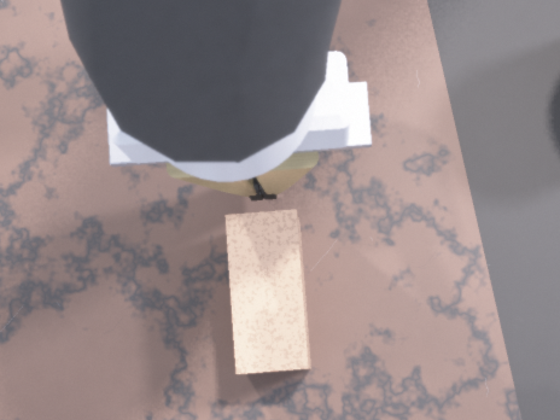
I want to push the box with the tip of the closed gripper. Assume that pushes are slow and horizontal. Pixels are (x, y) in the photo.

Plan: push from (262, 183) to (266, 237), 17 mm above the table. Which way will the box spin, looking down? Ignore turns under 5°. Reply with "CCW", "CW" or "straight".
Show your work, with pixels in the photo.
In the photo, it goes mostly down.
The center of mass is at (270, 295).
The push's line passes through the center of mass.
Pushing down, through the center of mass, slides it with almost no turn.
Answer: straight
